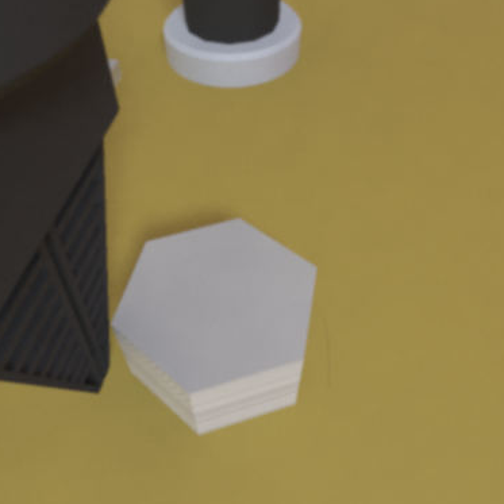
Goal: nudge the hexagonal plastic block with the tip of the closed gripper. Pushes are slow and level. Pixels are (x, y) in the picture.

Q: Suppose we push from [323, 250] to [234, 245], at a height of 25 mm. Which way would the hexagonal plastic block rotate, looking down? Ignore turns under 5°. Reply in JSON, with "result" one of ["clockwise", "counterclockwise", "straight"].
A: {"result": "counterclockwise"}
